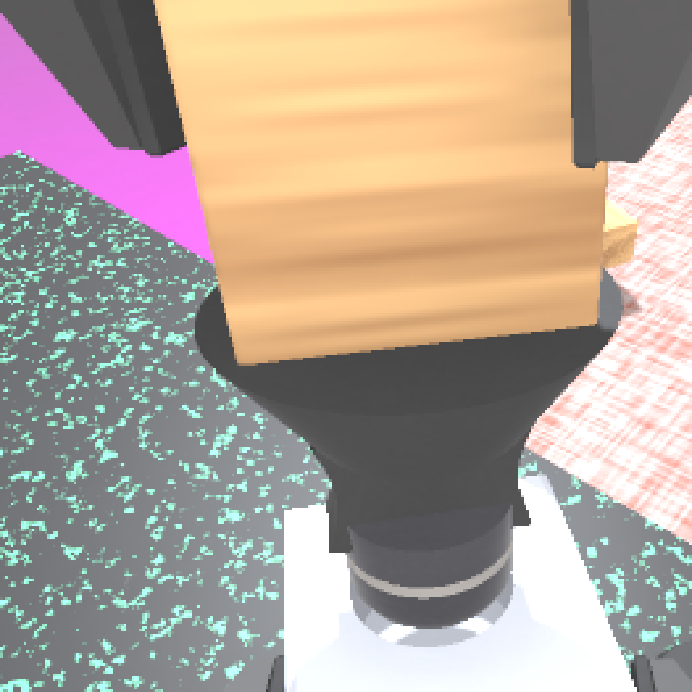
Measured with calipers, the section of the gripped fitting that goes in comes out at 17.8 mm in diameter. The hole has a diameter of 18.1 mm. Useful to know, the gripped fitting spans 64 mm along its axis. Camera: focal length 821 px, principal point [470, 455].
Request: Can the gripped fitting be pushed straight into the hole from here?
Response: Yes. It's lined up and straight, so push it straight in.
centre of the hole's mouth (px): [431, 582]
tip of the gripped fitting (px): [432, 574]
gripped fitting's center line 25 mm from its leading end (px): [416, 378]
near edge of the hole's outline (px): [437, 646]
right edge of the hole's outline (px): [513, 575]
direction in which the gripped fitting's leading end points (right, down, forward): [0.03, 0.80, 0.60]
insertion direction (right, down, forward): [0.03, 0.80, 0.60]
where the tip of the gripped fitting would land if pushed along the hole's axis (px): [433, 582]
